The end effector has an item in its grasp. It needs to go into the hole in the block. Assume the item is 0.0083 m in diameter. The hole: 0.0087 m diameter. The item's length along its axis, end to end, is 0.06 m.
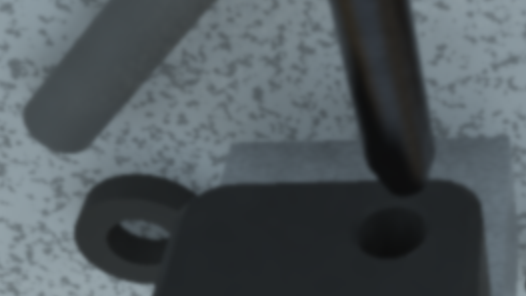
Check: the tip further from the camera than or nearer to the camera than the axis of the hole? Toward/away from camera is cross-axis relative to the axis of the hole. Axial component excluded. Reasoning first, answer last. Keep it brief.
Tip at [406, 181], hole at [391, 228]
Gap along the axis ≈ 8.6 mm
Pushed straight in, it lands at [414, 231]
Its miss has a component of 6.2 px nearer to the camera
Scale that way ≈ 5.94 px/mm
Offset = 6.2 / 5.94 = 1.0 mm
Answer: Nearer

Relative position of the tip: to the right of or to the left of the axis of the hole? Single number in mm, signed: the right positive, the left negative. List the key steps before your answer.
Tip at [406, 181], hole at [391, 228]
Gap along the axis ≈ 8.6 mm
Pushed straight in, it lands at [414, 231]
Its miss has a component of 22.5 px to the right
Scale that way ≈ 8.33 px/mm
Offset = 22.5 / 8.33 = 2.7 mm
Answer: 2.7

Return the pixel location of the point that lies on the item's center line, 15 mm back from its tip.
[387, 89]

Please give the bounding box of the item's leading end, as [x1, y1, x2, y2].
[385, 166, 427, 196]

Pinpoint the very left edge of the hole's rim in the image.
[355, 235]

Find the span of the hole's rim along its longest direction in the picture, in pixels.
72 px

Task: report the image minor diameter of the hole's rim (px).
51 px

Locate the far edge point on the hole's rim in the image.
[387, 204]

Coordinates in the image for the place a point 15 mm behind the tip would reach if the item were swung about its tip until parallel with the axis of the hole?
[390, 85]

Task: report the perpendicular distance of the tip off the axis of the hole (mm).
2.9 mm
